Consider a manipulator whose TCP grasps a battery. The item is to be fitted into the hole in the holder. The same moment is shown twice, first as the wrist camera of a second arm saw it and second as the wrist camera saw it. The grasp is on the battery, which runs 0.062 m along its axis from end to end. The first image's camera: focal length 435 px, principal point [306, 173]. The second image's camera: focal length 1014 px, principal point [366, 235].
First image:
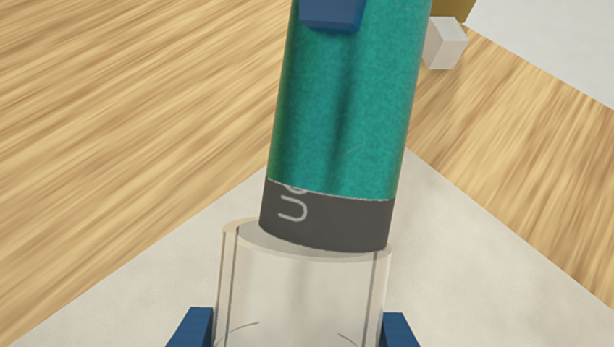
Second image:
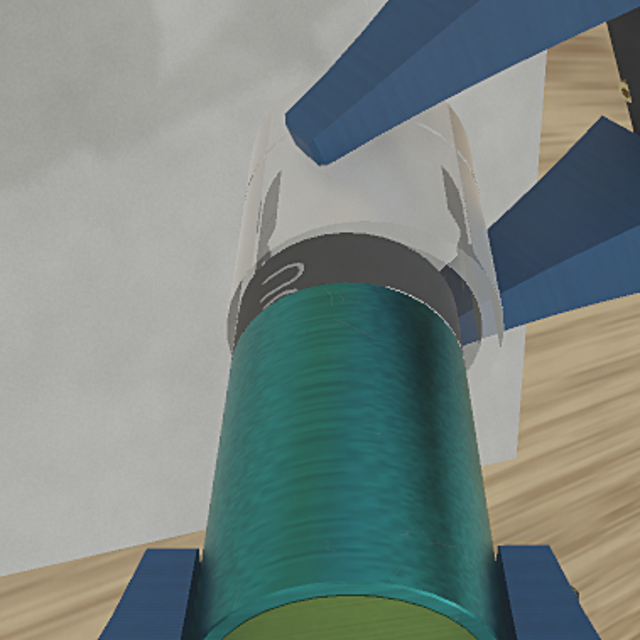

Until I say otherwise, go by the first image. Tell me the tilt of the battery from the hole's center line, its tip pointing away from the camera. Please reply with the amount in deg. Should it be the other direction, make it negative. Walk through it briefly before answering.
If it were straight, the battery would be seen about 77° from end-on
It's seen about 76° from end-on
Its back end leans 77 - 76 = 1° towards the camera, so its tip points away from the camera
Final answer: 1
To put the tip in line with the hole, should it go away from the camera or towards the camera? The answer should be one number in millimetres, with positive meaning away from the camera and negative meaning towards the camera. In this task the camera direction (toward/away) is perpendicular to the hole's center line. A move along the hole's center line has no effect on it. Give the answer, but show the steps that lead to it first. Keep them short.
The first image: tip at [322, 232], hole at [307, 235]
The second image: tip at [347, 323], hole at [365, 334]
Let g be the gap along the axis, d the offset away from the first image's camera, and s the offset to the right in the first image
s ≈ 3.7 mm
In the first image it looks 1.1 mm out along the axis: 0.97 g + 0.24 d = 1.1
In the second image it looks -2.6 mm across the axis (right is positive): -0.96 d - 0.29 s = -2.6
Solving: g = 0.7 mm, d = 1.6 mm
Final answer: -1.6
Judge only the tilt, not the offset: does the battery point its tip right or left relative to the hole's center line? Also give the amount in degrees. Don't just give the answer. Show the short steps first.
Tip at [322, 232]
30 mm back along its center line: [341, 116]
If it were straight, that would be at [336, 115]
The difference has a component of 5.2 px right
At about 4.03 px/mm, that's 5.2 / 4.03 = 1.3 mm
Its back end leans asin(1.3 / 30) = 2° that way, so its tip points left
Final answer: left, 2 degrees
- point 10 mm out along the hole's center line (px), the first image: [311, 196]
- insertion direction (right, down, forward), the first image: [-0.12, 0.99, 0.10]
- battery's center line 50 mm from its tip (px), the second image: [348, 600]
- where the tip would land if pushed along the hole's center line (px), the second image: [347, 319]
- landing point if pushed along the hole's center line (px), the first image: [321, 235]
